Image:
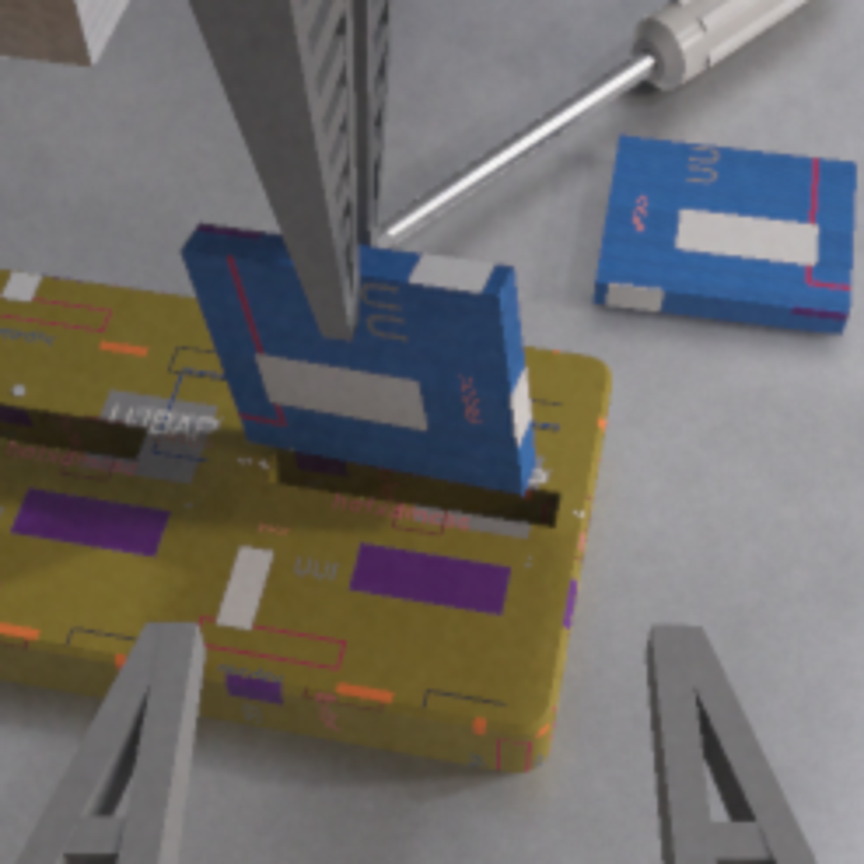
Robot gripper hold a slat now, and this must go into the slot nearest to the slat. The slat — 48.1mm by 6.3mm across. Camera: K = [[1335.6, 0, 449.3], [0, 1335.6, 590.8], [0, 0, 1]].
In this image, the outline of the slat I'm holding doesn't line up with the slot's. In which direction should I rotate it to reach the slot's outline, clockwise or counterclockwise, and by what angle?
Counterclockwise, 8°.
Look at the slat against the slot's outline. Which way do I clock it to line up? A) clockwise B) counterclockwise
B
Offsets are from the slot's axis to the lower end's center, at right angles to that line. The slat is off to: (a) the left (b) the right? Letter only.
a
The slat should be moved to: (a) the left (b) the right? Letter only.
b
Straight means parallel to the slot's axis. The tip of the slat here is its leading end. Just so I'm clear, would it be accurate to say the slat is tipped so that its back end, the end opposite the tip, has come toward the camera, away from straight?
No
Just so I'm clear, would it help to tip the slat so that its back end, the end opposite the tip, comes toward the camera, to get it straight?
Yes
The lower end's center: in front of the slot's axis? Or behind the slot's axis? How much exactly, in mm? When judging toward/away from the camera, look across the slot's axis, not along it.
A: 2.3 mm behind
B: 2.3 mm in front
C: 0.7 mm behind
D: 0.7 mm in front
A
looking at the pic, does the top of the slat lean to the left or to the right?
left
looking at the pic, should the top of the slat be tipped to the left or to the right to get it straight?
right
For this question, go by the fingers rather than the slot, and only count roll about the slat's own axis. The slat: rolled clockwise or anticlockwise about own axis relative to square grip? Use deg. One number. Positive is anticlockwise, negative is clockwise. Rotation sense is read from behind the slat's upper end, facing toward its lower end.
-8
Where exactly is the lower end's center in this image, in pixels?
(388, 453)
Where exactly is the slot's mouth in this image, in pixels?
(411, 486)
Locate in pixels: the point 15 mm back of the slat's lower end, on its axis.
(372, 387)
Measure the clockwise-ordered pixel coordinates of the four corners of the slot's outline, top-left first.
(274, 446), (560, 492), (554, 527), (263, 480)
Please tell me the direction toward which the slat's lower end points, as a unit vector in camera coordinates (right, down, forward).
[0.12, 0.59, 0.79]
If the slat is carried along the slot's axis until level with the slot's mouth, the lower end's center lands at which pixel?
(390, 476)
